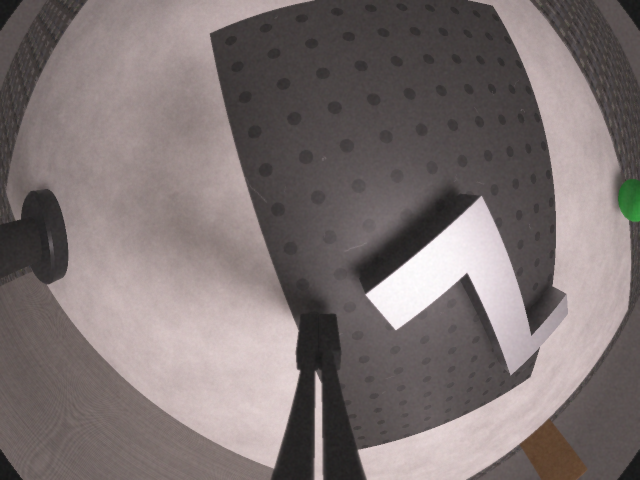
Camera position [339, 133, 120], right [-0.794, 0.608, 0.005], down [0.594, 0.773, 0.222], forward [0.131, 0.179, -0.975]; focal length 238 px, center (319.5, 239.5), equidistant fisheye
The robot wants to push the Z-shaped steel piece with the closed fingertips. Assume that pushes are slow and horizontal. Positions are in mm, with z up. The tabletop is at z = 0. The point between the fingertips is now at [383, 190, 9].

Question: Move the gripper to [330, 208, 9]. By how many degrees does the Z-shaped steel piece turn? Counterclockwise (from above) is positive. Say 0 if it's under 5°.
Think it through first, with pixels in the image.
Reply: The push goes from [318, 323] to [414, 291].
In the image, it goes mostly right.
The center of mass is at [498, 304].
The push's line passes above the center of mass.
Pushing right, above the center of mass, turns it clockwise.
Answer: -11
